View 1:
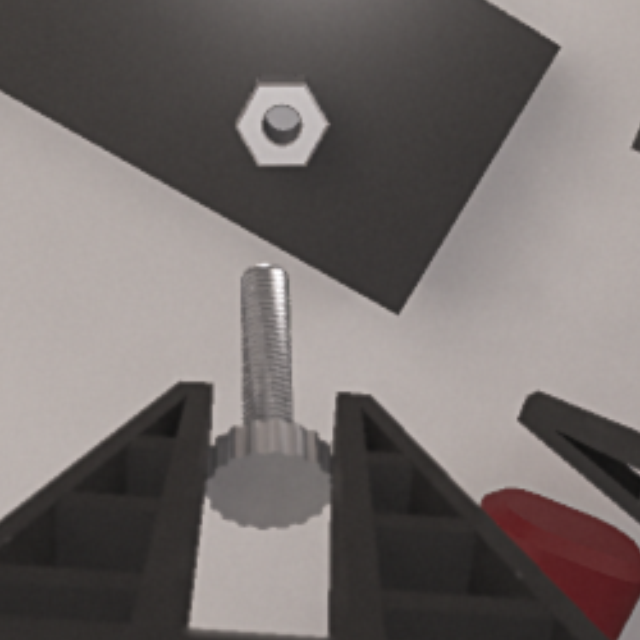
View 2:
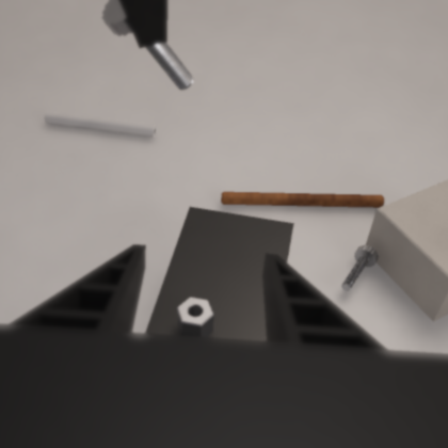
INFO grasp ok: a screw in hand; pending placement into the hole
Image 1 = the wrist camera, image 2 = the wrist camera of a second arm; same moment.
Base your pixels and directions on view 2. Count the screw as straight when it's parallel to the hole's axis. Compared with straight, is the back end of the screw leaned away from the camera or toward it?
Toward the camera
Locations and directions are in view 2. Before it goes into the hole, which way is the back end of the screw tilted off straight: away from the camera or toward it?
The back end is tilted 12° toward the camera.
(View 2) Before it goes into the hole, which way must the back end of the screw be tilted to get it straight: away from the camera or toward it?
The back end must be tilted 12° away from the camera.
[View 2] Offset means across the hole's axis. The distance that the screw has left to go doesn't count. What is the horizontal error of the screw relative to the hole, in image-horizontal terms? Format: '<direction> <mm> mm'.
left 1.3 mm
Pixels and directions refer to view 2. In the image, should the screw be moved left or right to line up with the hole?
Right
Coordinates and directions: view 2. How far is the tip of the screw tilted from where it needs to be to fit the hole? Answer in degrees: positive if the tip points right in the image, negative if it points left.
+31°
